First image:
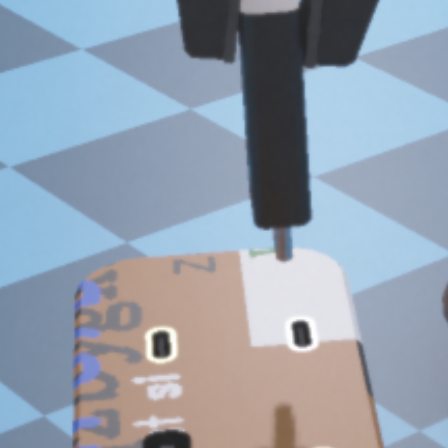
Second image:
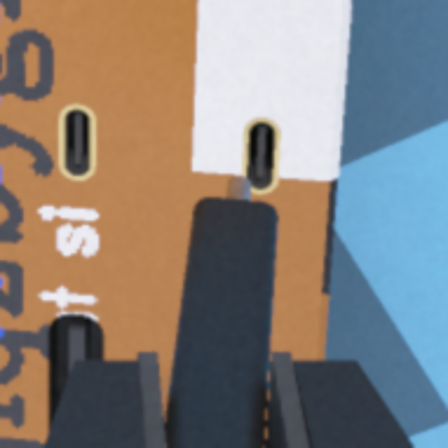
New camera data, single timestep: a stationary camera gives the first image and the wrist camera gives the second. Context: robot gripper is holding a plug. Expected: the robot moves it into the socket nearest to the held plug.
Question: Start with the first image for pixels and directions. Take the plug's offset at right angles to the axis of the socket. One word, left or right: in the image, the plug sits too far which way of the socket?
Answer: left

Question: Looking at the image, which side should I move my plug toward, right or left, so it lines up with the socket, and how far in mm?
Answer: Right, 2.3 mm

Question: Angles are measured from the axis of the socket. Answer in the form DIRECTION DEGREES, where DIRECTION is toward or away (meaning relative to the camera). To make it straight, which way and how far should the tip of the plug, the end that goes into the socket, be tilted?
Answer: toward 3

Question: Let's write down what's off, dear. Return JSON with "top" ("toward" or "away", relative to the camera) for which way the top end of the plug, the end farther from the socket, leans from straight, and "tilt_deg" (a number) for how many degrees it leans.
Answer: {"top": "toward", "tilt_deg": 3}

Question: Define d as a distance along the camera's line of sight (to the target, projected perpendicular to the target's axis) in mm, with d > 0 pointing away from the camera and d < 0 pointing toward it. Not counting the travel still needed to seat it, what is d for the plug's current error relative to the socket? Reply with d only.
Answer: 1.9
